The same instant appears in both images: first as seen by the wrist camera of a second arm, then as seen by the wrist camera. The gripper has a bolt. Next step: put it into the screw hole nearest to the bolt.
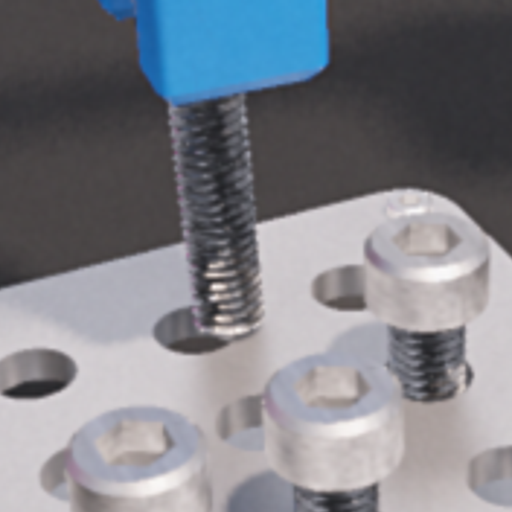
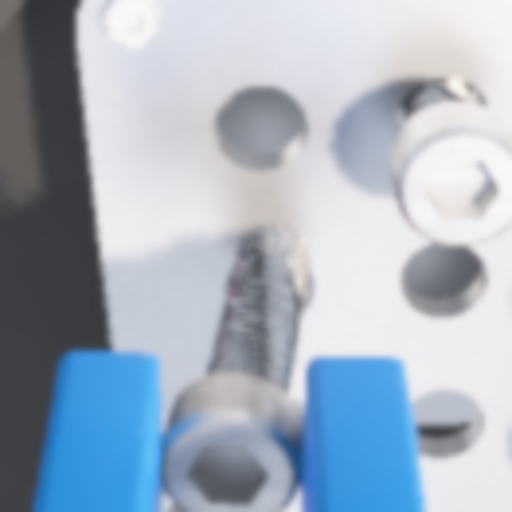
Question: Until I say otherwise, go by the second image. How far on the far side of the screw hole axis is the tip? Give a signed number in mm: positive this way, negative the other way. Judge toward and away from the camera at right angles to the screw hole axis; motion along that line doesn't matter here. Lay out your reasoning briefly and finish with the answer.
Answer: The second image: tip at [274, 260], screw hole at [270, 288]
The first image: tip at [229, 319], screw hole at [196, 329]
Let g be the gap along the axis, d the offset away from the second image's camera, and s the offset to the right in the second image
s ≈ 0.5 mm
In the second image it looks -2.9 mm out along the axis: 0.49 g + 0.87 d = -2.9
In the first image it looks 0.8 mm out along the axis: 0.83 g - 0.16 d - 0.53 s = 0.8
Solving: g = 0.6 mm, d = -3.7 mm
Answer: -3.7

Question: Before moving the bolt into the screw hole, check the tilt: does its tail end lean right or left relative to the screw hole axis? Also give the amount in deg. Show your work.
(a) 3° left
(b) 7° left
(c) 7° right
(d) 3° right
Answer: Tip at [274, 260]
30 mm back along its center line: [239, 419]
If it were straight, that would be at [278, 420]
The difference has a component of 38.6 px left
At about 11.28 px/mm, that's 38.6 / 11.28 = 3.4 mm
Its tail end leans asin(3.4 / 30) = 7° that way, so its tip points right
Answer: b
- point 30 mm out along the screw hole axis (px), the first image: [176, 79]
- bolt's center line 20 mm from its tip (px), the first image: [211, 148]
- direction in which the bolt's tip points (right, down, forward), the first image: [0.10, 0.90, 0.43]
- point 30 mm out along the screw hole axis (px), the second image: [273, 450]
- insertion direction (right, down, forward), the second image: [0.01, -0.58, 0.81]
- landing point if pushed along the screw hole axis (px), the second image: [273, 257]
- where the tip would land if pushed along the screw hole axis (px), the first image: [229, 323]
